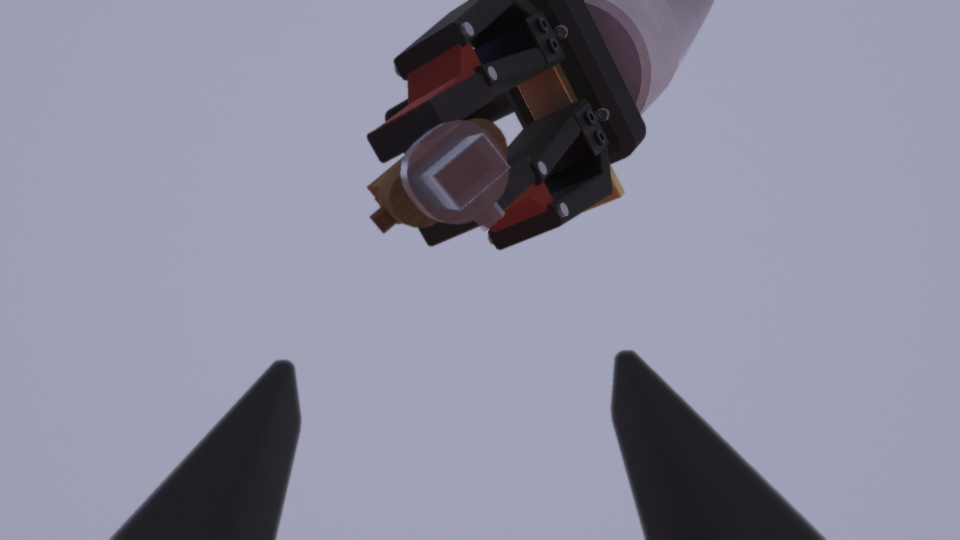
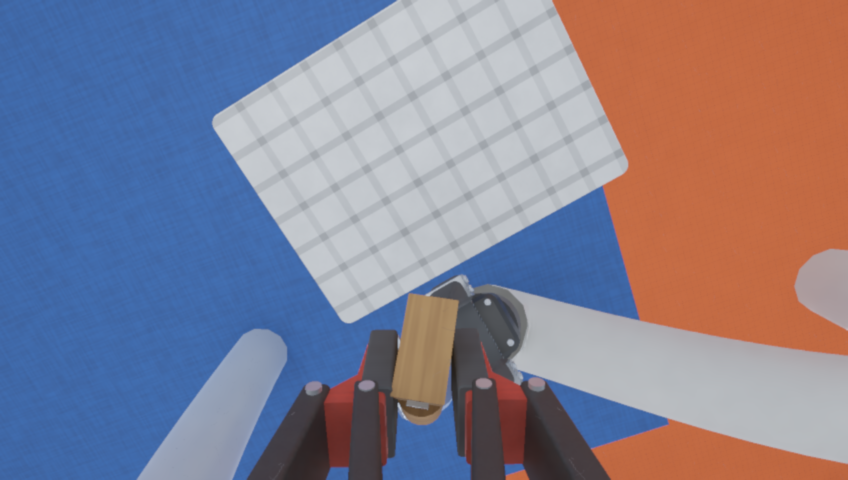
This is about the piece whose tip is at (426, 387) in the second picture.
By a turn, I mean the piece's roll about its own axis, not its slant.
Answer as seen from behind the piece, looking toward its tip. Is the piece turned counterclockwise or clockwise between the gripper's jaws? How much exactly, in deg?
clockwise, 10 degrees
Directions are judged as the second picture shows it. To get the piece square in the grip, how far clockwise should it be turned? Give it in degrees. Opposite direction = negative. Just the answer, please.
-10
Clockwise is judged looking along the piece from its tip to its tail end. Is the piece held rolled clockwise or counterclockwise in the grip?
counterclockwise
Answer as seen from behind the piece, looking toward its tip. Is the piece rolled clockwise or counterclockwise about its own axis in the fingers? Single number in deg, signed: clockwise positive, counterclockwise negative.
10
